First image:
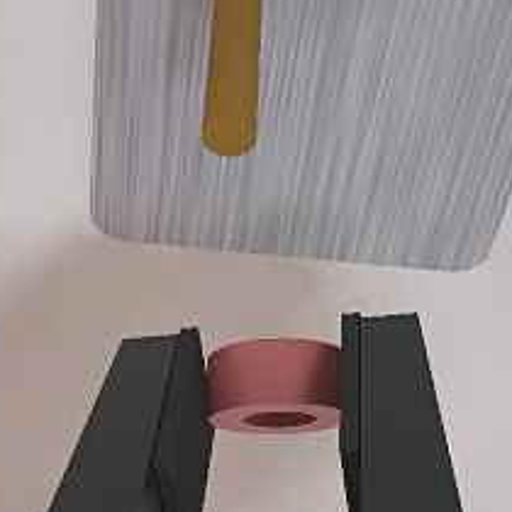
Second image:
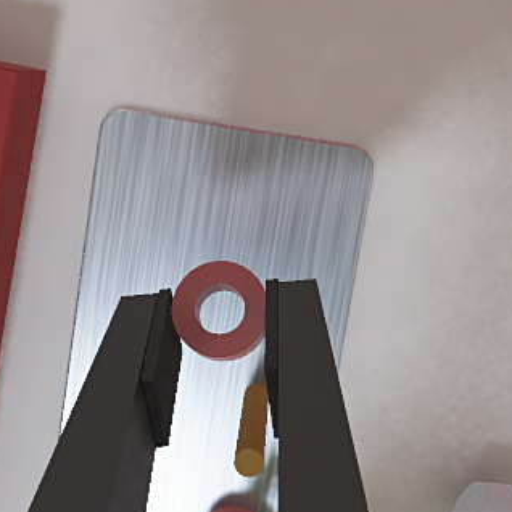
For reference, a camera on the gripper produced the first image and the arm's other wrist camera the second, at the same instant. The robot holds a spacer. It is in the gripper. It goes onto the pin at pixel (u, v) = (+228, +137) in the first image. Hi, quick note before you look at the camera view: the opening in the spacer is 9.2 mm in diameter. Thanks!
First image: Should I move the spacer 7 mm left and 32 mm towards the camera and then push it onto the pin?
No. Tilt the spacer's tail end 3° left and 23° towards the camera, pivoting on its leading end. Then make that move, and slide it straight on.
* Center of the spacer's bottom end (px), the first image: [278, 356]
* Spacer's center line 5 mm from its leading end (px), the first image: [279, 395]
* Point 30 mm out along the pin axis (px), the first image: [214, 349]
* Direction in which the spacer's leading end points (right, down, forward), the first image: [-0.03, -0.93, 0.36]
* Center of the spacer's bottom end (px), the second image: [223, 314]
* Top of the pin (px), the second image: [248, 463]
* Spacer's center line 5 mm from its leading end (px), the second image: [221, 310]
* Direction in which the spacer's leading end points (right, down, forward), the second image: [0.06, 0.26, 0.96]
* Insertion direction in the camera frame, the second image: [0.05, -0.14, 0.99]
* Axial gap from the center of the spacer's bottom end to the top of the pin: 6 mm
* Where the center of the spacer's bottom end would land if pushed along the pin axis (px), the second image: [226, 306]
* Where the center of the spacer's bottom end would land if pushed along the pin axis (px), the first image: [279, 319]
